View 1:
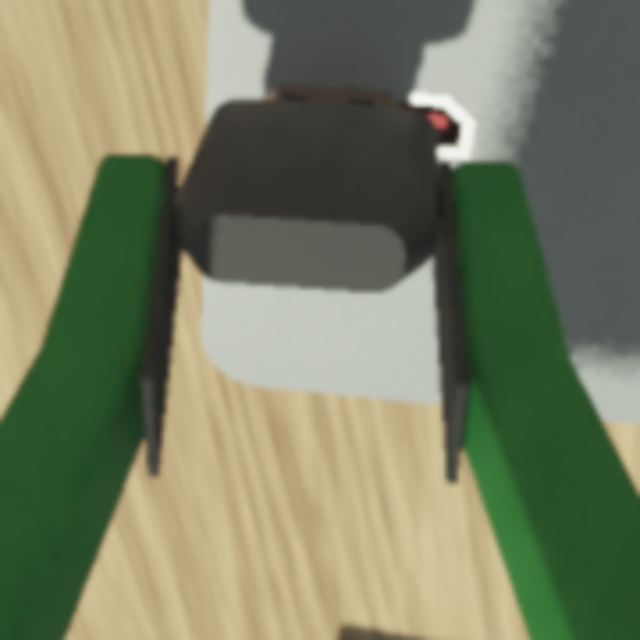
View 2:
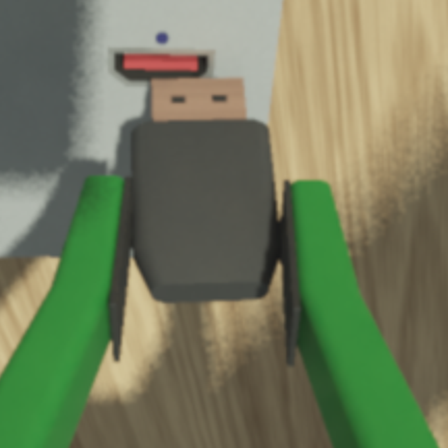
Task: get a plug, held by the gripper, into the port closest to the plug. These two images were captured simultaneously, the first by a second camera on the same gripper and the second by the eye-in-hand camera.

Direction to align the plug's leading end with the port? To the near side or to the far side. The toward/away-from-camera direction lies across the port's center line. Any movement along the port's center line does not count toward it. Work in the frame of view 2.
near side
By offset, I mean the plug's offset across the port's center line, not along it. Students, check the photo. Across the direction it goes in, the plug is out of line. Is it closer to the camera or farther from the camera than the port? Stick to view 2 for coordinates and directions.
Farther
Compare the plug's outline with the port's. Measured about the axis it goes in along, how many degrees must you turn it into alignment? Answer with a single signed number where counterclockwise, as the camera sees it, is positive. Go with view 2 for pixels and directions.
-2.4 degrees
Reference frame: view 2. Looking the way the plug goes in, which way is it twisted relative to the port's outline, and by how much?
Counterclockwise, 2.4°
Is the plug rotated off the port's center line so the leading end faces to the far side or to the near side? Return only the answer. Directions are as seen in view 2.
near side
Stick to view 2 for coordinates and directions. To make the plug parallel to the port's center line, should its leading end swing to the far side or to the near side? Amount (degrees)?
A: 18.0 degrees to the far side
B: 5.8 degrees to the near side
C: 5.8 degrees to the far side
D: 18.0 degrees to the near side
A
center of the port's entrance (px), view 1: (388, 121)
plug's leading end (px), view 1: (330, 109)
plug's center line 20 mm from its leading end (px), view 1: (314, 181)
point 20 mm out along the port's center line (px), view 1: (378, 256)
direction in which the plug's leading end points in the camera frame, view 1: [0.09, -0.39, 0.91]
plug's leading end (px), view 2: (197, 86)
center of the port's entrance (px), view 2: (161, 67)
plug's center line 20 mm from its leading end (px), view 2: (203, 194)
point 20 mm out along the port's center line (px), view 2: (163, 142)
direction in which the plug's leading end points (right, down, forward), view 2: [-0.05, -0.86, 0.51]
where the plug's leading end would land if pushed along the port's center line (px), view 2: (196, 80)
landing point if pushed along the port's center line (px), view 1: (331, 98)
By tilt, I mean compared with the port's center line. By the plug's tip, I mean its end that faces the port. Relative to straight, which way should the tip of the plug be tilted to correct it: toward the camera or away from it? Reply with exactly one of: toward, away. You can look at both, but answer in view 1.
toward
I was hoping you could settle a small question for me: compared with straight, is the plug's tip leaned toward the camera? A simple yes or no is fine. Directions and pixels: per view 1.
No
